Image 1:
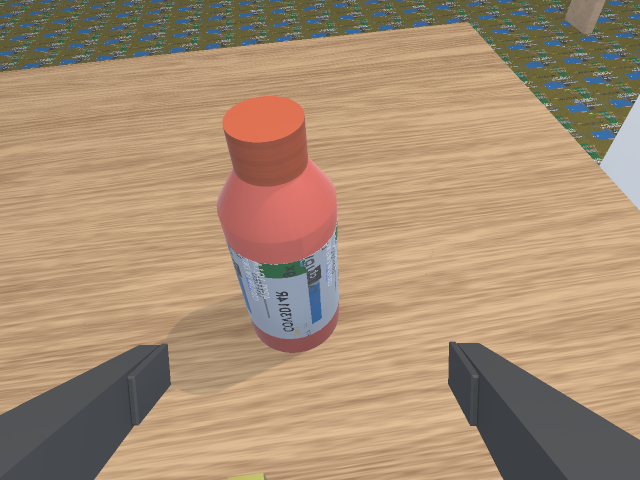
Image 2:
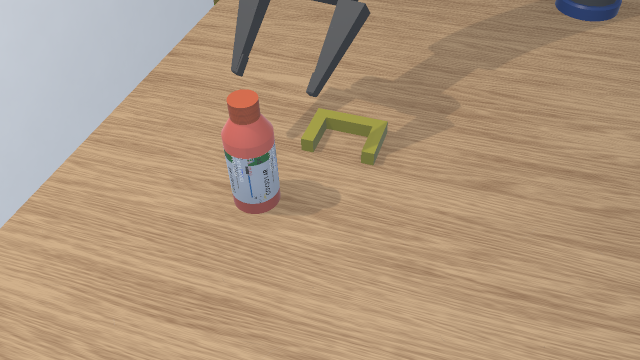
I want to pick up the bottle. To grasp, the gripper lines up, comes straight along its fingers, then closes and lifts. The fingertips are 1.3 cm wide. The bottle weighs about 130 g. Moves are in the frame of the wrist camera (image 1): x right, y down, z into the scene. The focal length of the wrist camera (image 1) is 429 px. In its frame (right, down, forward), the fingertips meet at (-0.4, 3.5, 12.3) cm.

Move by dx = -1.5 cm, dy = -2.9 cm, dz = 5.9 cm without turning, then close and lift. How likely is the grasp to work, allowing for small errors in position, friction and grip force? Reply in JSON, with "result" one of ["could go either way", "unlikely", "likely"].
{"result": "could go either way"}

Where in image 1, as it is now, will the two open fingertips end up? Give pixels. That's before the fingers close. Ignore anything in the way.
(182, 256) and (370, 253)

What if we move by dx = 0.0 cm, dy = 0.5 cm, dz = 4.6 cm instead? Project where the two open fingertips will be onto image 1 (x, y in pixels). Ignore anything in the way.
(210, 343) and (412, 341)

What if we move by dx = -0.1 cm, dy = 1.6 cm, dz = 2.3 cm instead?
(189, 391) and (423, 391)

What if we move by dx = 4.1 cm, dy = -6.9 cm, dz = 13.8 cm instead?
(315, 186) and (447, 183)

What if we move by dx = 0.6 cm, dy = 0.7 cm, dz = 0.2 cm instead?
(193, 384) and (467, 384)

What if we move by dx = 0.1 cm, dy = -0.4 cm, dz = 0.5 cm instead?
(179, 346) and (446, 344)

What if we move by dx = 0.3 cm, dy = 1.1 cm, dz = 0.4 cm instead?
(186, 396) and (455, 396)
